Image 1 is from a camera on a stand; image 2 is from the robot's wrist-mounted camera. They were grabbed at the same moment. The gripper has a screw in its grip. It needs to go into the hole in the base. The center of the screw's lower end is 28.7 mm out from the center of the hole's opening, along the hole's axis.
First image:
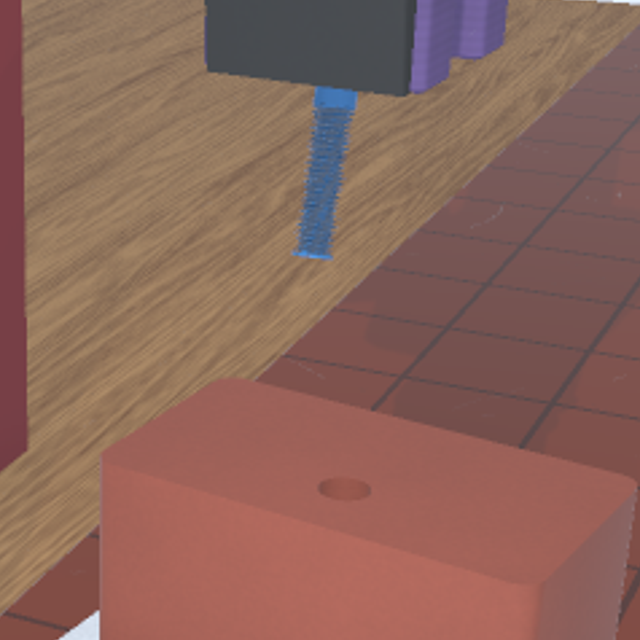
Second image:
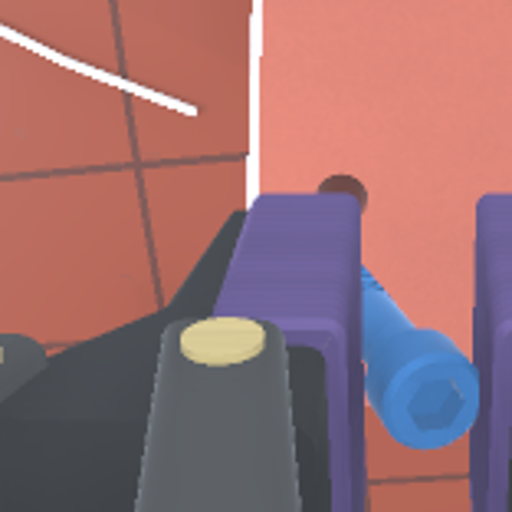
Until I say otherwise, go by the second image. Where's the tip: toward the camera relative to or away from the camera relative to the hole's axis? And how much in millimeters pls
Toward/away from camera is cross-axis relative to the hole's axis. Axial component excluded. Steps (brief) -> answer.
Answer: The second image: tip at [316, 249], hole at [341, 199]
The first image: tip at [312, 257], hole at [344, 489]
Let g be the gap along the axis, d the offset away from the second image's camera, and s the offset to the right in the second image
s ≈ -1.7 mm
In the second image it looks 5.1 mm out along the axis: 0.35 g + 0.94 d + 0.02 s = 5.1
In the first image it looks 26.4 mm out along the axis: 0.9 g - 0.24 d + 0.37 s = 26.4
Solving: g = 28.6 mm, d = -5.2 mm
So: toward, 5.2 mm
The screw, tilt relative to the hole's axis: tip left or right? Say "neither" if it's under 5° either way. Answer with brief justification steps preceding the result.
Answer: Tip at [316, 249]
30 mm back along its center line: [418, 382]
If it were straight, that would be at [287, 409]
The difference has a component of 125.8 px right
At about 13.62 px/mm, that's 125.8 / 13.62 = 9.2 mm
Its back end leans asin(9.2 / 30) = 18° that way, so its tip points left
So: left
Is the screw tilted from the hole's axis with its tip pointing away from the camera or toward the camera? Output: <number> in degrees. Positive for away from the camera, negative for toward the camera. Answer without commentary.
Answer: 6
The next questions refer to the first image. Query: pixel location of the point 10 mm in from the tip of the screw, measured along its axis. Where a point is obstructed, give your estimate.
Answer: [325, 170]
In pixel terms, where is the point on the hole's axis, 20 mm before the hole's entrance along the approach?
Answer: [355, 334]
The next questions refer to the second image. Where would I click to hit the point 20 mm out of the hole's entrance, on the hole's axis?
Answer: [331, 266]
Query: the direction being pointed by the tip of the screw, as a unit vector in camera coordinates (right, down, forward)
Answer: [-0.32, -0.35, 0.88]
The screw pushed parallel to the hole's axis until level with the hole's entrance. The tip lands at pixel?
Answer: [334, 154]
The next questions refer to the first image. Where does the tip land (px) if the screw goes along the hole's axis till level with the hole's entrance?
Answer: [299, 480]
